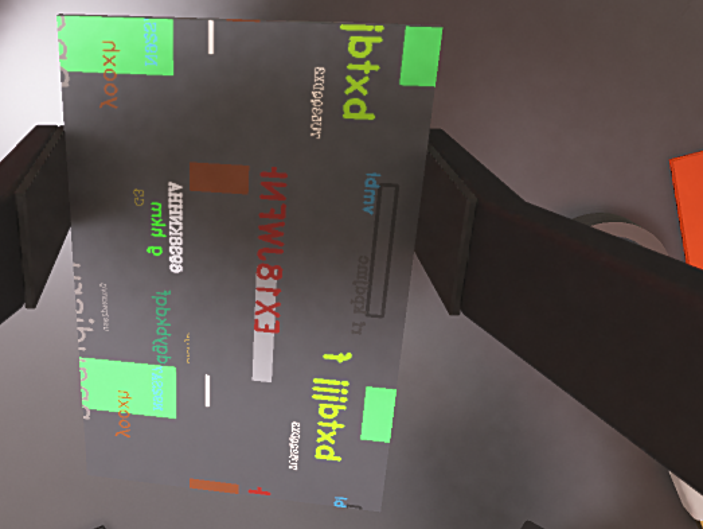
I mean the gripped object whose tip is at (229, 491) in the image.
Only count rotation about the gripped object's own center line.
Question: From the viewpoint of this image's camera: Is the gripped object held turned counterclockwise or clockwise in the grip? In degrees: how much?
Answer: Clockwise, 7.6°
